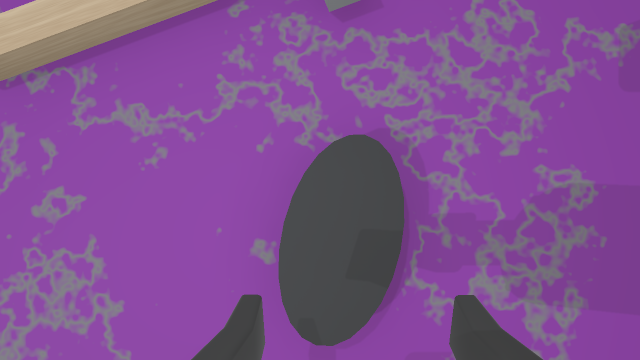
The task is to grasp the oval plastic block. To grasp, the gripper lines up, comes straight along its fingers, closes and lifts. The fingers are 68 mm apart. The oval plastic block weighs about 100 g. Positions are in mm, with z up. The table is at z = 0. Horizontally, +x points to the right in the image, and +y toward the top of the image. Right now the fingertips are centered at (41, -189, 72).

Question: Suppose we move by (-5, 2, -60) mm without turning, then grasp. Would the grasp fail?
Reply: No.

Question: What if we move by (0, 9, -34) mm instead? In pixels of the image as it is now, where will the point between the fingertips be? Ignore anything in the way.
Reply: (351, 281)
